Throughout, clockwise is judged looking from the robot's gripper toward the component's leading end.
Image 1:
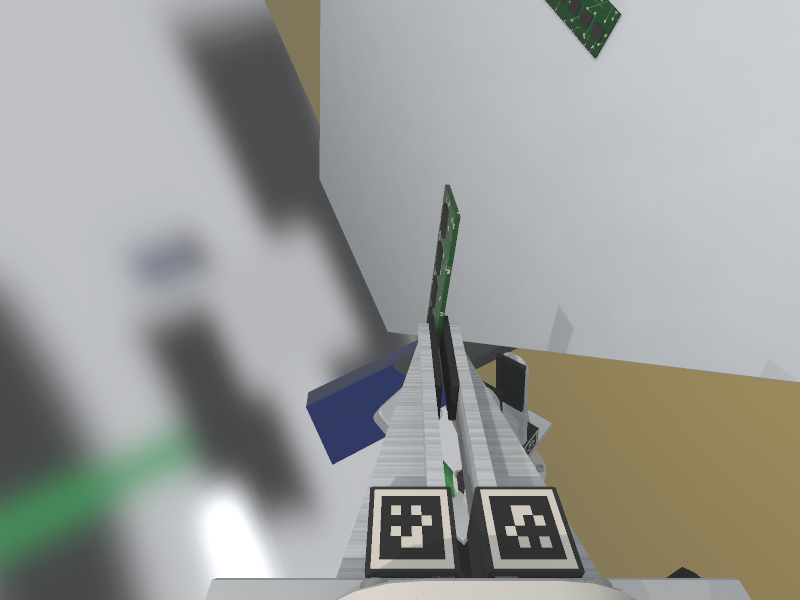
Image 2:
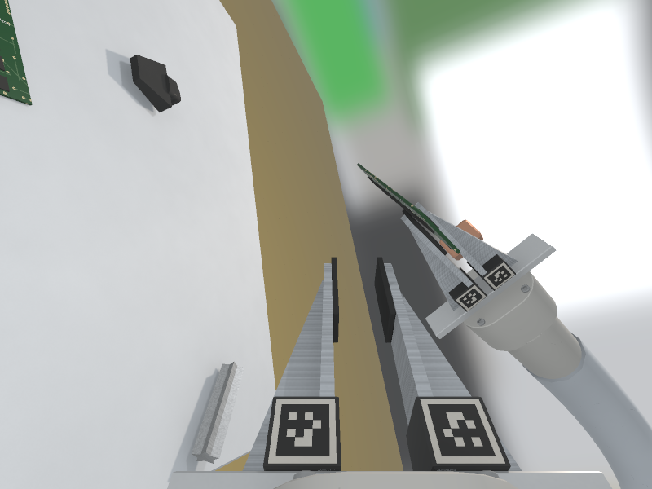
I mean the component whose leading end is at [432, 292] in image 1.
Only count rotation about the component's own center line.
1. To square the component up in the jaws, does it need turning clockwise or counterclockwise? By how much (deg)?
Counterclockwise, 4.3°
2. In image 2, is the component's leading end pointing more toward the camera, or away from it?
Toward
